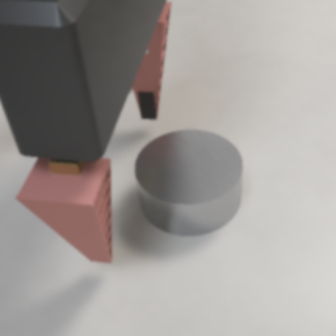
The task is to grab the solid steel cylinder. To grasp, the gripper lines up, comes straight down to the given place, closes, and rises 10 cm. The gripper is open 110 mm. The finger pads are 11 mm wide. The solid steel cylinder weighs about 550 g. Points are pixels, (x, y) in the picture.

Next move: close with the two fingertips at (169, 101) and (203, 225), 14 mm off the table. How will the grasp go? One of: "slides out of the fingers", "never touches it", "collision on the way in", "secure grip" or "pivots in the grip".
secure grip
